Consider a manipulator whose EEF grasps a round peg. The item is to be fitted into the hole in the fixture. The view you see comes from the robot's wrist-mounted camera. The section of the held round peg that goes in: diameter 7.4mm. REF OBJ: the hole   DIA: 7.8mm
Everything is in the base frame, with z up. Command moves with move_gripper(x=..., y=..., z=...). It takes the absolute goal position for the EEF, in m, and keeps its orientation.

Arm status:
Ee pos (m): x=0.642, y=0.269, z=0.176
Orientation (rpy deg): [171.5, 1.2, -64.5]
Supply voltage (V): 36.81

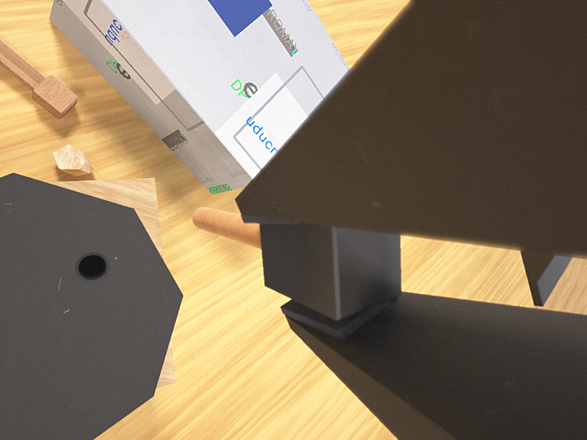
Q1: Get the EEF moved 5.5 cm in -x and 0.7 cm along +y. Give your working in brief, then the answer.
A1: Now at x=0.642, y=0.269, z=0.176
Move by x=-0.055, y=0.007, z=0.000
x: 0.642 - 0.055 = 0.587
y: 0.269 + 0.007 = 0.276
z: 0.176 + 0.000 = 0.176
=> move_gripper(x=0.587, y=0.276, z=0.176)
